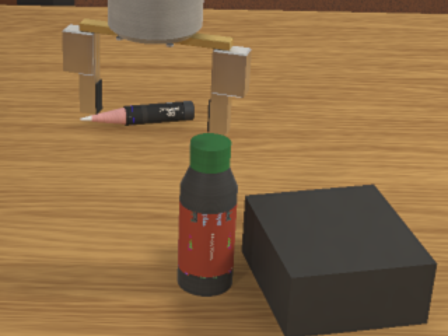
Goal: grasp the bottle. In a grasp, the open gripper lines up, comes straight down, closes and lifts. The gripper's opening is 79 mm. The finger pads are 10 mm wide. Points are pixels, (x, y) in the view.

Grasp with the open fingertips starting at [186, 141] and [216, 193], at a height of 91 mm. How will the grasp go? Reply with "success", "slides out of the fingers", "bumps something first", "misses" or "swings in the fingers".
success
